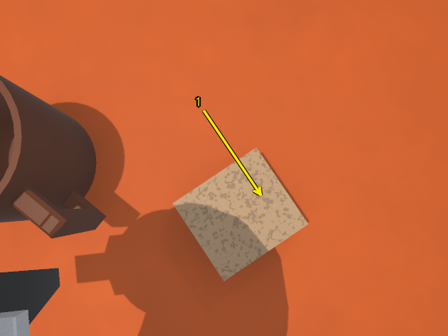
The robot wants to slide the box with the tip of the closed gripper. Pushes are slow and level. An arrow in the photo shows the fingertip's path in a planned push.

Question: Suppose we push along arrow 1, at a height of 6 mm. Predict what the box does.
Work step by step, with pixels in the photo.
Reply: The push goes from [204, 111] to [260, 194].
In the photo, it goes mostly down.
The center of mass is at [239, 213].
The push's line passes right of the center of mass.
Pushing down, right of the center of mass, turns it clockwise.
Answer: It slides, and turns clockwise by about 35° (seen from above).
